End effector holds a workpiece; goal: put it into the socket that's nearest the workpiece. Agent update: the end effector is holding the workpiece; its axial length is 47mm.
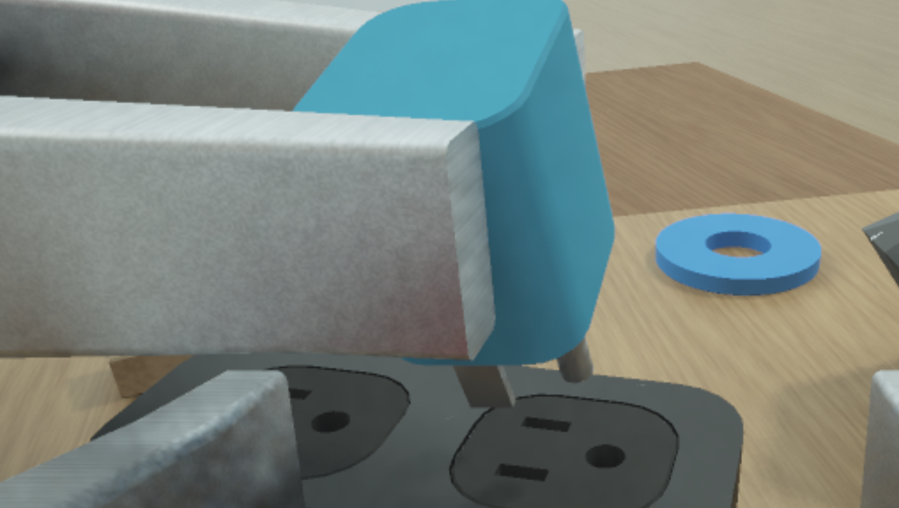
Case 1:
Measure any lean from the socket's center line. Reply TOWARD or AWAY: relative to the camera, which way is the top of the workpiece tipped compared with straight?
TOWARD
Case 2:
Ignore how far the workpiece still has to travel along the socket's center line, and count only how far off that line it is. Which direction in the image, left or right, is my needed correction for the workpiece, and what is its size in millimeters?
Right, 3.6 mm
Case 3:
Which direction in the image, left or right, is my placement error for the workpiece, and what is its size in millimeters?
Left, 3.6 mm
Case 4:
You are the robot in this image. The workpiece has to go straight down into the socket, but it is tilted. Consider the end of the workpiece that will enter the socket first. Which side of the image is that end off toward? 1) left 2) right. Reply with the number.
2
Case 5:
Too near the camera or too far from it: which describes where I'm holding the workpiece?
Too far from it.
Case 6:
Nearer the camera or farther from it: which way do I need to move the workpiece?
Nearer the camera.
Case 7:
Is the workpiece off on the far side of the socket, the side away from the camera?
Yes
